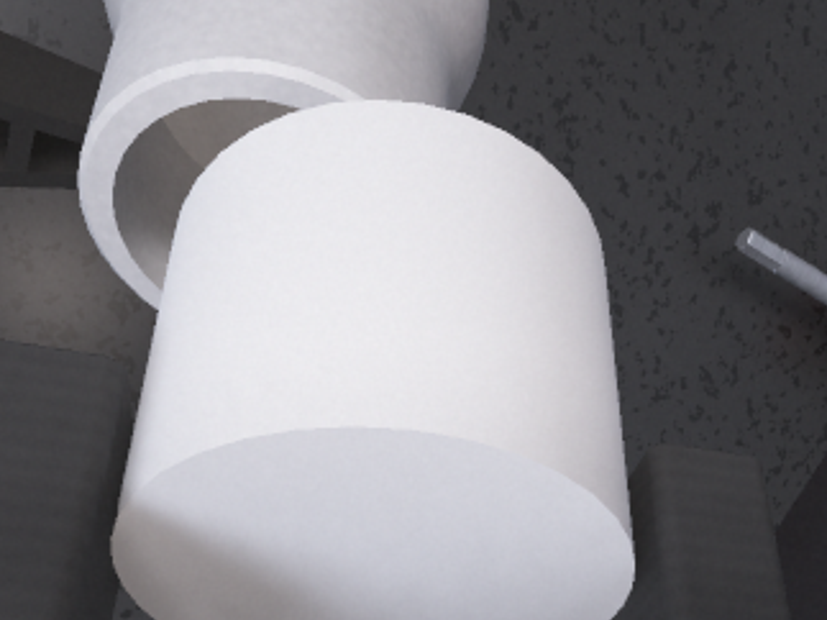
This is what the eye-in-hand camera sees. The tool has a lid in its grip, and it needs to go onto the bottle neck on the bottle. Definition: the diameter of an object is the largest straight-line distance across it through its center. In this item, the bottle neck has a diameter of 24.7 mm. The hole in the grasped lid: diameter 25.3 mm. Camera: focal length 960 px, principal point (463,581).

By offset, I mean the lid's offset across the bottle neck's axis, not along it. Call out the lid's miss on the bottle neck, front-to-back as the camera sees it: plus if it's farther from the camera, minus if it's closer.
+1.6 mm

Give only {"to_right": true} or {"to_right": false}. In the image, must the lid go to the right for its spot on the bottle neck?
{"to_right": false}

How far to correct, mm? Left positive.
8.9 mm
